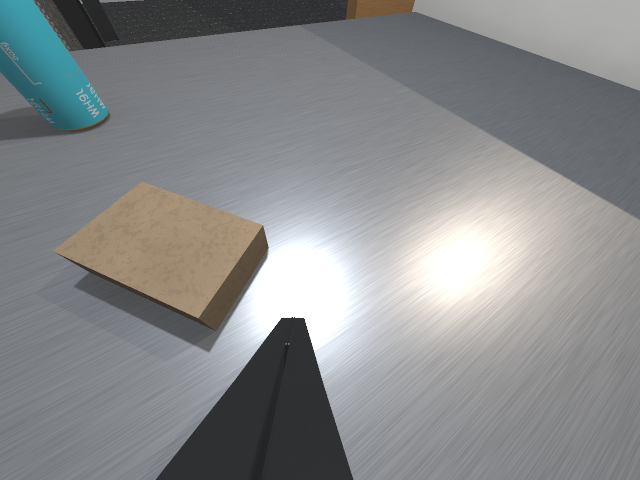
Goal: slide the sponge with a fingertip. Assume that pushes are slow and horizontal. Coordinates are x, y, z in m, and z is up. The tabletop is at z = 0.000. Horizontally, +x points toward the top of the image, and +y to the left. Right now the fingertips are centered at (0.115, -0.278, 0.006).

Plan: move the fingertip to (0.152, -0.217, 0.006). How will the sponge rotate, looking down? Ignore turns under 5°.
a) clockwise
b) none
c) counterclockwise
b

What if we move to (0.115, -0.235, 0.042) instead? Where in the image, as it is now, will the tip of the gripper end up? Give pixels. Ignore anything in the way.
(187, 311)

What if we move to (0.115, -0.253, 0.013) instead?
(246, 328)

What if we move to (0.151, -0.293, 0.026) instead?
(320, 259)
